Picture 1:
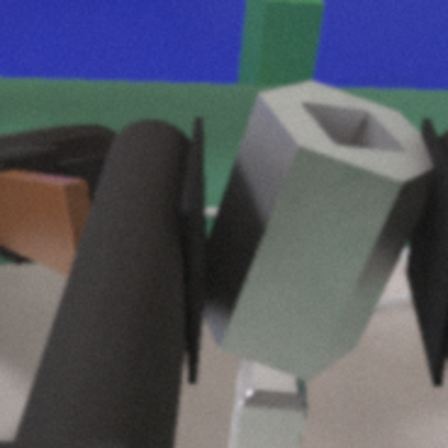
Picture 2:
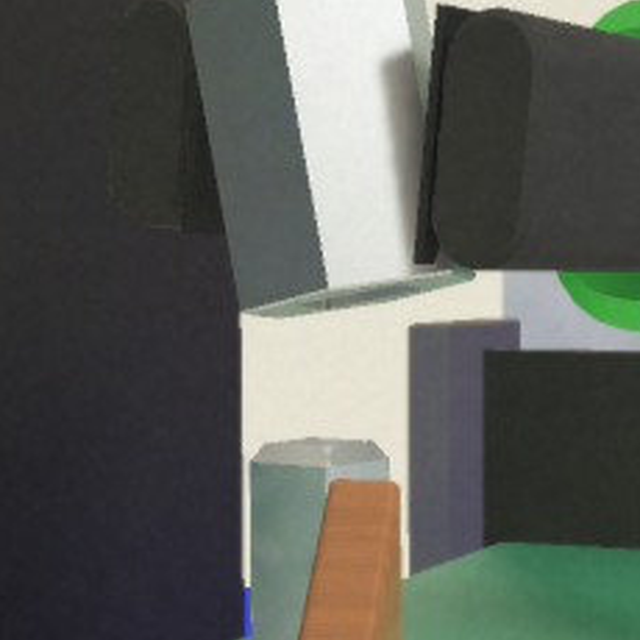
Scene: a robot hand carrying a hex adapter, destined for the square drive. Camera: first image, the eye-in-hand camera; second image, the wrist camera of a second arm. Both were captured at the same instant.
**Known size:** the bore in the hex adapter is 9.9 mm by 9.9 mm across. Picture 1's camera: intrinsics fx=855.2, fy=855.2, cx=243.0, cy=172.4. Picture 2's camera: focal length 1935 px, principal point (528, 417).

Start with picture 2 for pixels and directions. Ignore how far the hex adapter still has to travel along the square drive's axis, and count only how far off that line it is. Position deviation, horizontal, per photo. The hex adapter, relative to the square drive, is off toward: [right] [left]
Right
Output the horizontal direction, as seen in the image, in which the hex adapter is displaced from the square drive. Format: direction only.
right
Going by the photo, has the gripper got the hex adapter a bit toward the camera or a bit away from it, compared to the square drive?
A bit away from the camera, 2.1 mm.
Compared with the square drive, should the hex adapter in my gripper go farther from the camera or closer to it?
It should go closer to the camera.
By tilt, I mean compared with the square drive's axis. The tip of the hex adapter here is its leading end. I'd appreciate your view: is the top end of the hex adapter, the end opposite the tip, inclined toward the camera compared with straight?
No
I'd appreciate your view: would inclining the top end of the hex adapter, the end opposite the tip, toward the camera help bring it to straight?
Yes
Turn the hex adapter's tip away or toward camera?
away
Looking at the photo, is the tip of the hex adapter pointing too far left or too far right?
It's pointing too far right.
